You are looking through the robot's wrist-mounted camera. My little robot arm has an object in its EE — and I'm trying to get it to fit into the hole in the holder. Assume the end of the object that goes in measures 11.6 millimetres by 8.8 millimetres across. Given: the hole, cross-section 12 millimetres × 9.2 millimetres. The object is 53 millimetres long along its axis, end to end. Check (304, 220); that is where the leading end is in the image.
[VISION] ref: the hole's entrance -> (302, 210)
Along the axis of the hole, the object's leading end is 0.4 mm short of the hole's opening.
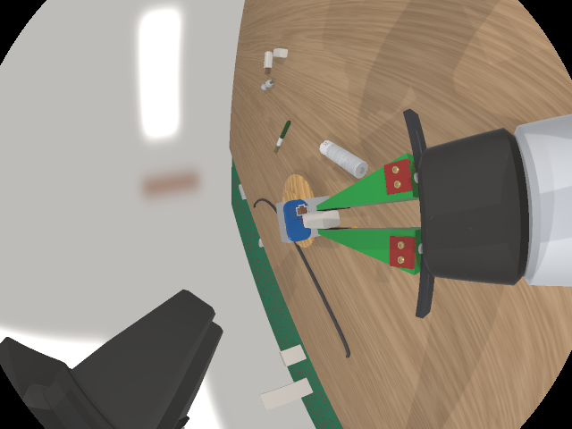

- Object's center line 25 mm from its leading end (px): (315, 219)
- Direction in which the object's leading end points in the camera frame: [-0.33, 0.04, 0.94]
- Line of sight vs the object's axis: 26 deg
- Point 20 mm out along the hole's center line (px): (311, 209)
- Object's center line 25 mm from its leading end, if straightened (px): (316, 219)
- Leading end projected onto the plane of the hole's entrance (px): (304, 220)
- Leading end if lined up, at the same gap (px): (302, 210)

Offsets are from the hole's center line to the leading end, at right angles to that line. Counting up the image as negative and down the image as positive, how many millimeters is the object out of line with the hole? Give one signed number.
+10.0 mm

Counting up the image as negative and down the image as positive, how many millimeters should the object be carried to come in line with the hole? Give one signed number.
-10.0 mm

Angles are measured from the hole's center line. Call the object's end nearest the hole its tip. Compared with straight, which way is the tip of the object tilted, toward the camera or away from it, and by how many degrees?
Away from the camera, 2°

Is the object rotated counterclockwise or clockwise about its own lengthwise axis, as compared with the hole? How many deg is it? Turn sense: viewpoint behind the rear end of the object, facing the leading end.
0 deg
